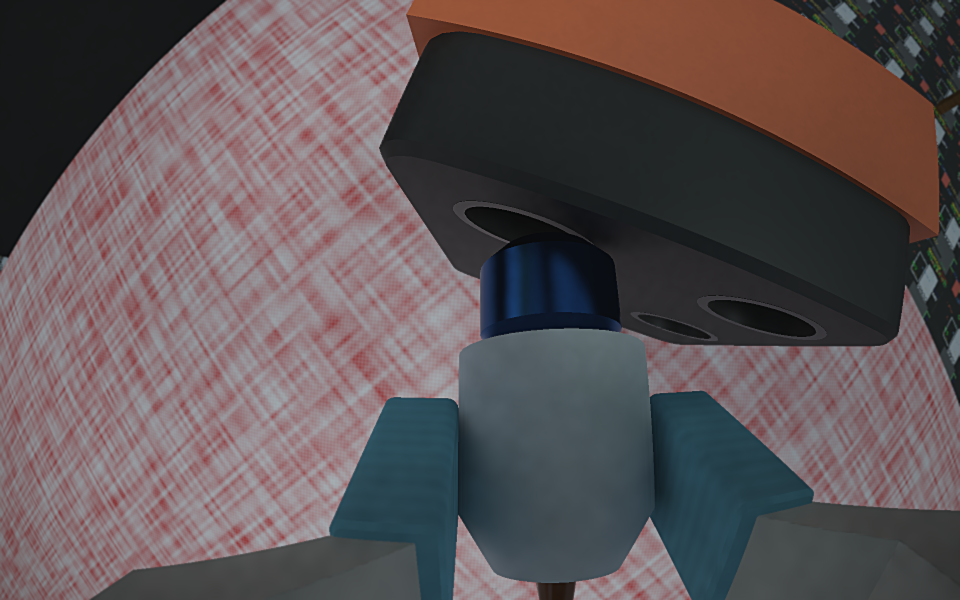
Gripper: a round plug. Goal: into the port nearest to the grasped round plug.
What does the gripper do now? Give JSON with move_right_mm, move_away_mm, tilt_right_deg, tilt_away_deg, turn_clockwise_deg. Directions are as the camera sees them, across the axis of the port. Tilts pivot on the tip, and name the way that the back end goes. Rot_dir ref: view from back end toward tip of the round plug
{"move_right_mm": -3.7, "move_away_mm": 3.7, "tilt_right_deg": -19, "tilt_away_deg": 17, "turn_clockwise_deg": 0}
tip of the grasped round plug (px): [546, 254]
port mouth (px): [525, 233]
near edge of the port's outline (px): [529, 216]
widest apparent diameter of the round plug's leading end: 92 px
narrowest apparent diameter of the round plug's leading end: 41 px
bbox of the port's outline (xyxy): [464, 206, 588, 256]
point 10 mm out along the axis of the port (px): [503, 298]
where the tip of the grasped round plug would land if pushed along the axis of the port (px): [552, 235]
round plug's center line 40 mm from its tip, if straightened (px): [451, 527]
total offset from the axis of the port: 5.2 mm
